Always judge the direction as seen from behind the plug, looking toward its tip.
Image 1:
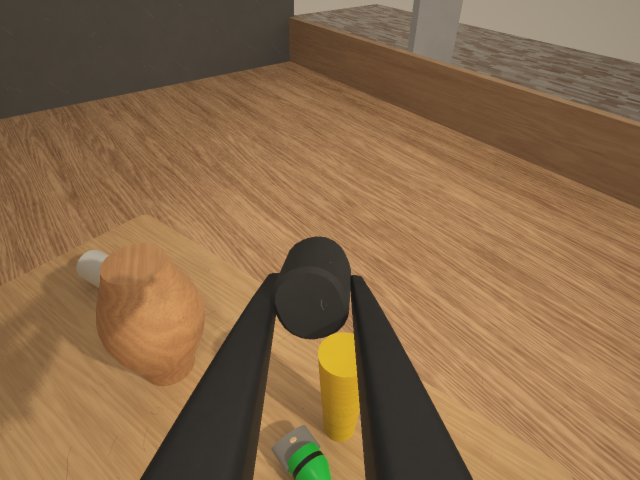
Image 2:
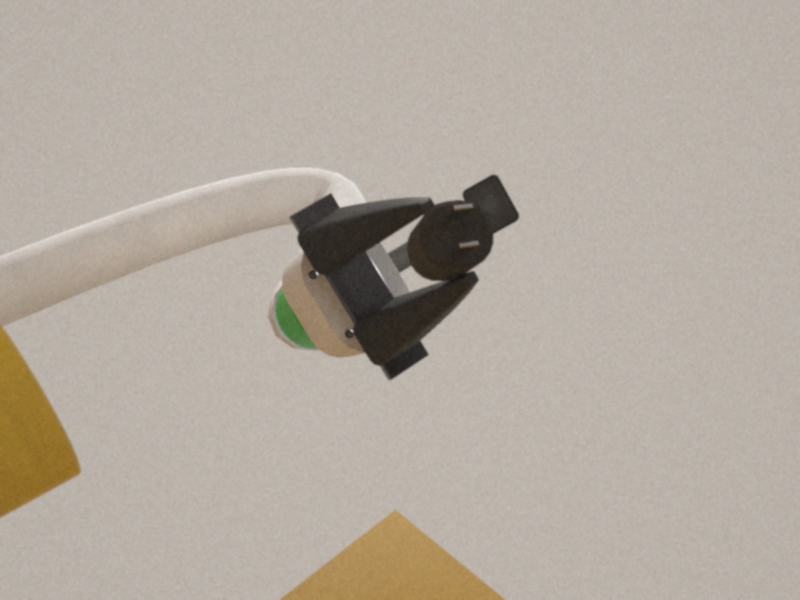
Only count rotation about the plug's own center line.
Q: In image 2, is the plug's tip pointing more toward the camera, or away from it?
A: Toward

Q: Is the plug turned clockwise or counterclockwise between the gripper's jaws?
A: Counterclockwise

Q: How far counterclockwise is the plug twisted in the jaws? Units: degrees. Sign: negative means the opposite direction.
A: +24

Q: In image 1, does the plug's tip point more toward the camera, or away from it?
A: Away
